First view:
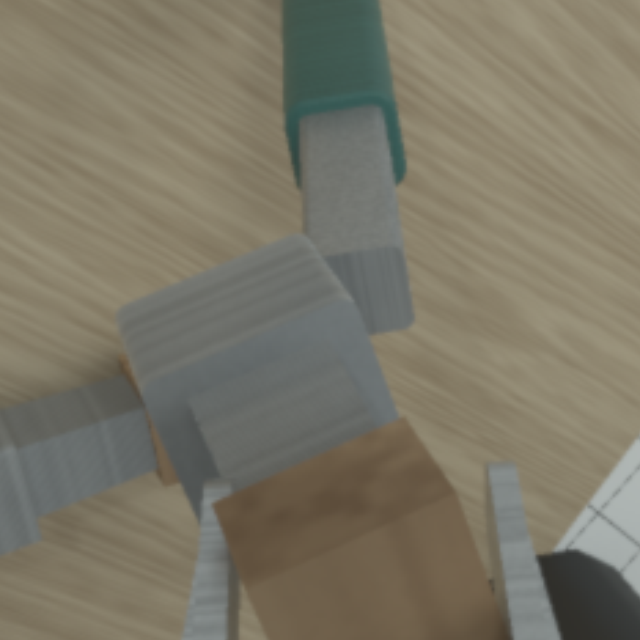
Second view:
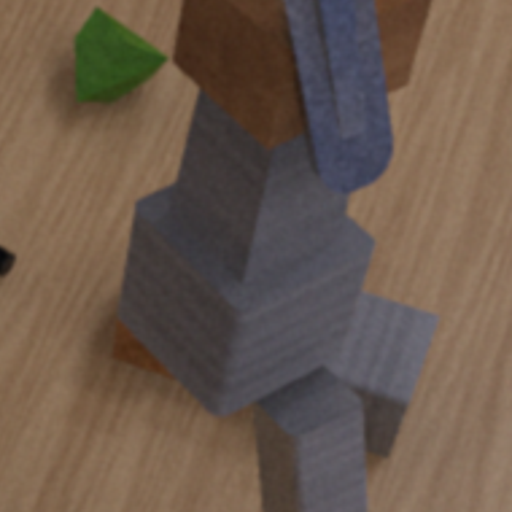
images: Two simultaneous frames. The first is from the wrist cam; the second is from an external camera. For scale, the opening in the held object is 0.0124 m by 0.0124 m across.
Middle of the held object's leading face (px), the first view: [244, 355]
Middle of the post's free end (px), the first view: [360, 294]
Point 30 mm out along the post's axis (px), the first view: [374, 449]
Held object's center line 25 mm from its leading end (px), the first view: [294, 451]
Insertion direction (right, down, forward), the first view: [-0.12, -0.51, 0.85]
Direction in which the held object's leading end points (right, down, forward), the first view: [-0.34, -0.35, 0.88]
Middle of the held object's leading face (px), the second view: [229, 333]
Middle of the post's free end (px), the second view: [306, 399]
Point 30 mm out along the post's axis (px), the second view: [293, 218]
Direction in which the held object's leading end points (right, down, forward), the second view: [-0.03, 0.63, 0.78]
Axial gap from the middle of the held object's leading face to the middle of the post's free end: 3.9 mm
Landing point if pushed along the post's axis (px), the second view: [231, 354]
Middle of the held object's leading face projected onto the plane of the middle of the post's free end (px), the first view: [244, 337]
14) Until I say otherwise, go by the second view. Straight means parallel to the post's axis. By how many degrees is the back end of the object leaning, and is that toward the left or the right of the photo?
13°, toward the right.
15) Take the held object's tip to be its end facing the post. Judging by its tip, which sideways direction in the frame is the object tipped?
Left
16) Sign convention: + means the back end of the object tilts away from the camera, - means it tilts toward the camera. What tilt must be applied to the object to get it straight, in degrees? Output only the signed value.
+9
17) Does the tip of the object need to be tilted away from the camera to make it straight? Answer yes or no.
no
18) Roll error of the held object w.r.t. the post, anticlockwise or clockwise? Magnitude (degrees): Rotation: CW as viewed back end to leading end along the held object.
8 degrees anticlockwise
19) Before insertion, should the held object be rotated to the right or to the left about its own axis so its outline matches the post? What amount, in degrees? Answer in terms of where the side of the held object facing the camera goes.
8 degrees left
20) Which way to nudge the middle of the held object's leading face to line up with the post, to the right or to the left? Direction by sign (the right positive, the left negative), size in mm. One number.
9.5
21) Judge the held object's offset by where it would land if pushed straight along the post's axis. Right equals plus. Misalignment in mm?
-9.5 mm
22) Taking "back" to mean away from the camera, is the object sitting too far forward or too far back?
too far back
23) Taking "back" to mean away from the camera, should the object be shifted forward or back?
forward
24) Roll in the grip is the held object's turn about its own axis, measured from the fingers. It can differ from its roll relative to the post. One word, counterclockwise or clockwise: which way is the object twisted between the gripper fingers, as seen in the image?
counterclockwise
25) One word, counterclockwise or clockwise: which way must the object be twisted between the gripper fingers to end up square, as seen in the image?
clockwise
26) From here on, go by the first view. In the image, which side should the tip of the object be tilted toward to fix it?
Right
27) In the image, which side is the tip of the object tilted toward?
Left
